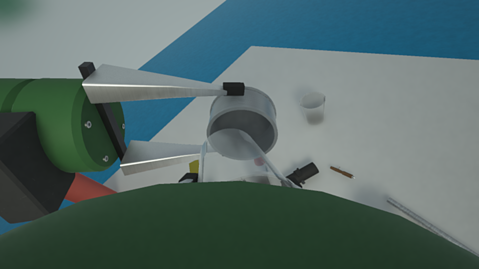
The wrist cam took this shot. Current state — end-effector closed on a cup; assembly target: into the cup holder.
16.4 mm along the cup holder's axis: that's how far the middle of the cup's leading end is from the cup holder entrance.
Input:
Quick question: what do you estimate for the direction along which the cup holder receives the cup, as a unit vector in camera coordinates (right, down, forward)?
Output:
[0.04, -0.66, 0.75]

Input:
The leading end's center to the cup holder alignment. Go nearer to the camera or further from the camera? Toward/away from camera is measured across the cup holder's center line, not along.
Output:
Nearer

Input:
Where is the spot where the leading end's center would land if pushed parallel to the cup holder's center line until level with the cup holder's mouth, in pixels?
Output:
(230, 139)

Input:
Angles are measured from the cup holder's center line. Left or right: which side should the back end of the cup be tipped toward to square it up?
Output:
Left

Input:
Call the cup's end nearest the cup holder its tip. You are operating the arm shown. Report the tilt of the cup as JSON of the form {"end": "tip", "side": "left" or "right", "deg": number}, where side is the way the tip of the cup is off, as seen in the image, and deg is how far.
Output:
{"end": "tip", "side": "left", "deg": 14}

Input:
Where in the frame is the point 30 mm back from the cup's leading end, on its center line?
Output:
(236, 177)

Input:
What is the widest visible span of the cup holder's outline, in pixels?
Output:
65 px

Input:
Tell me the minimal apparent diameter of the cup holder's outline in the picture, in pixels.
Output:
48 px

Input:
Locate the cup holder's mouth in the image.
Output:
(242, 136)

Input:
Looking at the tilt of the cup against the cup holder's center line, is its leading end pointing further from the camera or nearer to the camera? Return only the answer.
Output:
Further

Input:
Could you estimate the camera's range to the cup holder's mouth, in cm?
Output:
16.6 cm

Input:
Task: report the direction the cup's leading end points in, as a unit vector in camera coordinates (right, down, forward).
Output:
[-0.21, -0.44, 0.87]

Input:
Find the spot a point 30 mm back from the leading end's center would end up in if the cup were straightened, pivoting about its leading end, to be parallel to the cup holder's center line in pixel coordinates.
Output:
(224, 186)

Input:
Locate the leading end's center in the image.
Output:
(228, 153)

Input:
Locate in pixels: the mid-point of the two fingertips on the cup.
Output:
(240, 180)
